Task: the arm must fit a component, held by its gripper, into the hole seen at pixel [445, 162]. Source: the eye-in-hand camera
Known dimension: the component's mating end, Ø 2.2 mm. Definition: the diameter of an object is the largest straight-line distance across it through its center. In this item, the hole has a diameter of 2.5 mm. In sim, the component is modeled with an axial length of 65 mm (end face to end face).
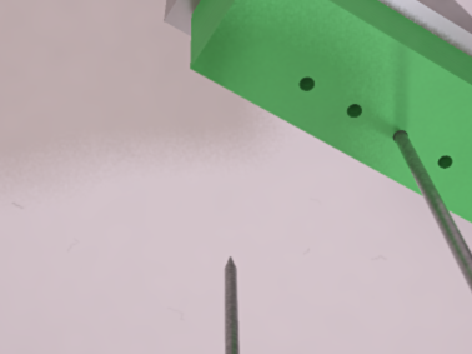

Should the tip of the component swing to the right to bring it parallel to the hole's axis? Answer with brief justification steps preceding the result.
Tip at (230, 256)
10 mm back along its center line: (231, 299)
If it were straight, that would be at (233, 299)
The difference has a component of 1.8 px to the left
At about 6.33 px/mm, that's 1.8 / 6.33 = 0.3 mm
Its tail end leans asin(0.3 / 10) = 2° that way, so its tip points to the right
Answer: No
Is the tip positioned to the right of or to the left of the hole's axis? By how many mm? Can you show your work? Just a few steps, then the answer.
Tip at (230, 256), hole at (445, 162)
Gap along the axis ≈ 0.2 mm
Pushed straight in, it lands at (230, 256)
Its miss has a component of 232.8 px to the left
Scale that way ≈ 5.97 px/mm
Offset = 232.8 / 5.97 = 39.0 mm
Answer: Left, 39.0 mm
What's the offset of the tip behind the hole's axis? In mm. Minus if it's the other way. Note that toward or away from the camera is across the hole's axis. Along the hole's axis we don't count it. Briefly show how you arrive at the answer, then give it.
Tip at (230, 256), hole at (445, 162)
Gap along the axis ≈ 0.2 mm
Pushed straight in, it lands at (230, 256)
Its miss has a component of 32.5 px away from the viewer
Scale that way ≈ 5.07 px/mm
Offset = 32.5 / 5.07 = 6.4 mm
Answer: +6.4
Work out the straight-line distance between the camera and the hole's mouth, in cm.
12.7 cm
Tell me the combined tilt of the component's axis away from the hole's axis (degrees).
2 degrees
